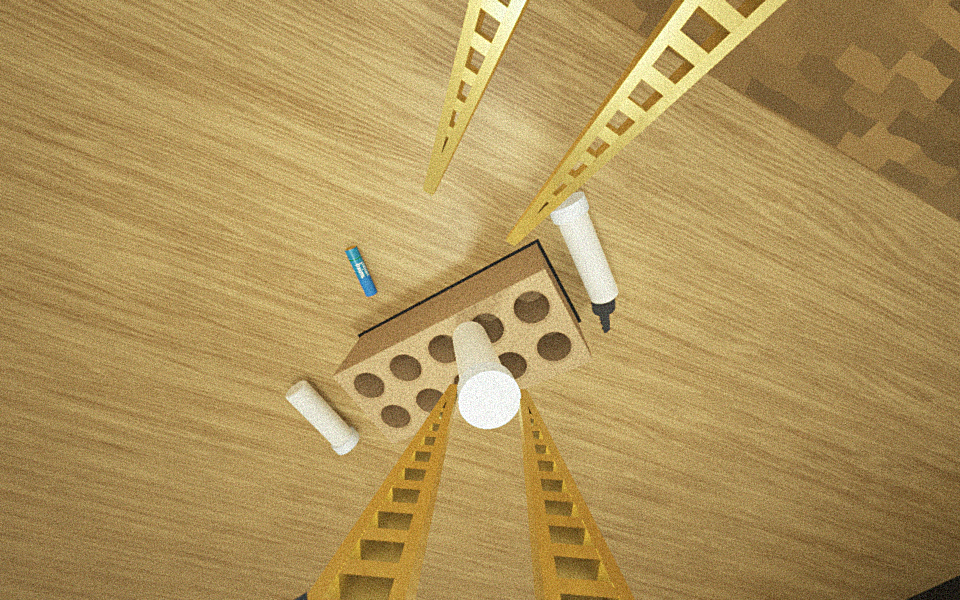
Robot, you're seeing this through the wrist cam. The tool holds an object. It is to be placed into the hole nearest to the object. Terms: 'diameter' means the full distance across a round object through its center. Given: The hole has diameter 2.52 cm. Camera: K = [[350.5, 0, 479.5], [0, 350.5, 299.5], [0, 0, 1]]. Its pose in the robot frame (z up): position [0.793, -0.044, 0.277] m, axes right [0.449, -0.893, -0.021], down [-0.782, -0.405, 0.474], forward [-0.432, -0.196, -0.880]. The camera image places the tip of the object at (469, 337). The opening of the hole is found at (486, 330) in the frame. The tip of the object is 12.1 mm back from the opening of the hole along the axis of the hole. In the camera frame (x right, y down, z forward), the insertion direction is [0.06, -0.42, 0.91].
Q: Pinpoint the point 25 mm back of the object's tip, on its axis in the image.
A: (473, 350)

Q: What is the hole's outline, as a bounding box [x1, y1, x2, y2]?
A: [469, 315, 503, 345]

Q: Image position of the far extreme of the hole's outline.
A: (484, 345)

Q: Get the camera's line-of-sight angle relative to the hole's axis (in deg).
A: 30

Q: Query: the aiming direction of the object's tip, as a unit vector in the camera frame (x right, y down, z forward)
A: [-0.13, -0.22, 0.97]

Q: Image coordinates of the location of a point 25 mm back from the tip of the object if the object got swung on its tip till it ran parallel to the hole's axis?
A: (466, 357)

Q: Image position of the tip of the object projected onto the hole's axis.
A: (485, 339)

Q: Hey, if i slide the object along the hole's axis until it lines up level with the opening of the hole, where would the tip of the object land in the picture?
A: (470, 328)

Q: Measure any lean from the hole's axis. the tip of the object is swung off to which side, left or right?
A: left

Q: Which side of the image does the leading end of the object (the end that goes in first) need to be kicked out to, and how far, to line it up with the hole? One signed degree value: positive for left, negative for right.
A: -10°

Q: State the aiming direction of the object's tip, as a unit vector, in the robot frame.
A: [-0.31, 0.02, -0.95]

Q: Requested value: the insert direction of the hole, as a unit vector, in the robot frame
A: [-0.04, -0.06, -1.00]

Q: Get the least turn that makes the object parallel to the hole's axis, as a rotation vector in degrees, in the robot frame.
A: [-4, -16, 1]

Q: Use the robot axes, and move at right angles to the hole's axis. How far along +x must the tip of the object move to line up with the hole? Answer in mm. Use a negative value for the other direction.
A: 4

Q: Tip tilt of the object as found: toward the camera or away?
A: As found, the tip is tilted 13° away from the camera.
